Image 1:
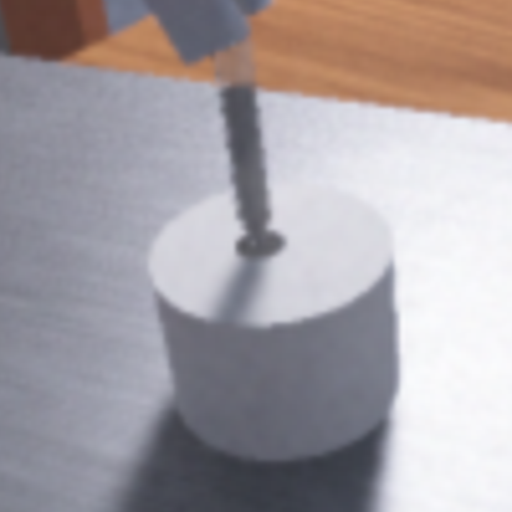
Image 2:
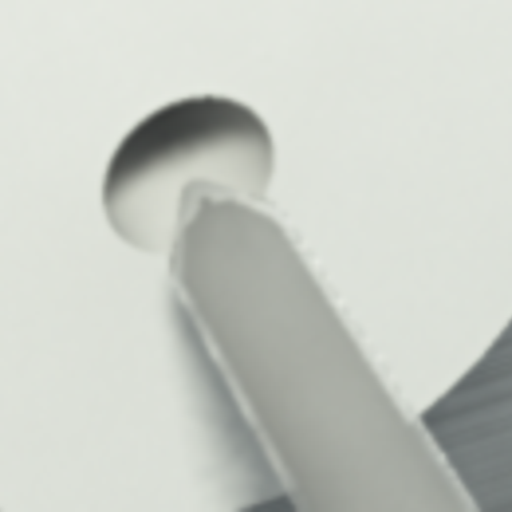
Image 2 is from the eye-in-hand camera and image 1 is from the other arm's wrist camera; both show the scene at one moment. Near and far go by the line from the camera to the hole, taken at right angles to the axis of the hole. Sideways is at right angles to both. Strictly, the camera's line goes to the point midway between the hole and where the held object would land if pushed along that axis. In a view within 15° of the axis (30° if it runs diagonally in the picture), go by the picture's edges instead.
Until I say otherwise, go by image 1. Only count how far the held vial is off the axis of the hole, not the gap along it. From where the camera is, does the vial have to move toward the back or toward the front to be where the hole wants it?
back

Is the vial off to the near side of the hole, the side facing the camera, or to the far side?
near

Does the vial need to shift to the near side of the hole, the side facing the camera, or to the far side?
far
